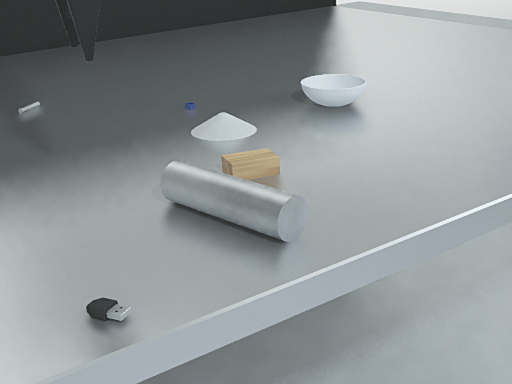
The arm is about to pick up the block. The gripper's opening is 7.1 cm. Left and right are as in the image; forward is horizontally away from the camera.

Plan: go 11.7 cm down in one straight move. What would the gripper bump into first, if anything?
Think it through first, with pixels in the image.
Path of the gripper's tip: (81, 53) to (96, 176)
Height above the table: 13.9 cm to 2.2 cm
Nothing is in the way.
Answer: Nothing
